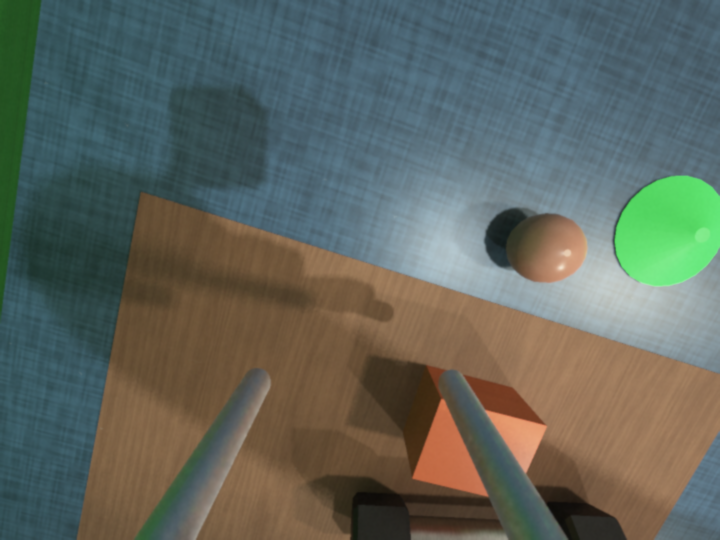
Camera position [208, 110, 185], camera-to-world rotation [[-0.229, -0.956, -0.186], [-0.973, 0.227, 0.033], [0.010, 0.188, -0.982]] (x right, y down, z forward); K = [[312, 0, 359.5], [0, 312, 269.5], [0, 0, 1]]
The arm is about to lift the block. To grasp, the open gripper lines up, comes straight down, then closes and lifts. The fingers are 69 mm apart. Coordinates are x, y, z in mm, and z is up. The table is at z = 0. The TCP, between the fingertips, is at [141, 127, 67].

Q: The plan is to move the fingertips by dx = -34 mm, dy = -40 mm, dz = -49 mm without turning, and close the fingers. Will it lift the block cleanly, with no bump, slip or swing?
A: No
